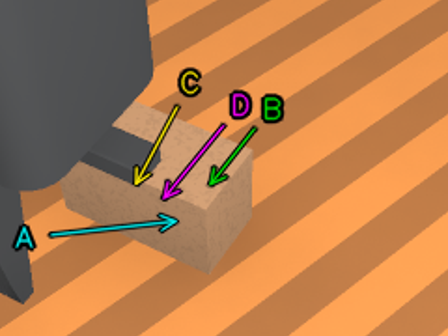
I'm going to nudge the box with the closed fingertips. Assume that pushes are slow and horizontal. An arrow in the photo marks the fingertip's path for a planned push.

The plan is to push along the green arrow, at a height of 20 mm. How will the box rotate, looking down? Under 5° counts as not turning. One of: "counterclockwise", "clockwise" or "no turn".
clockwise
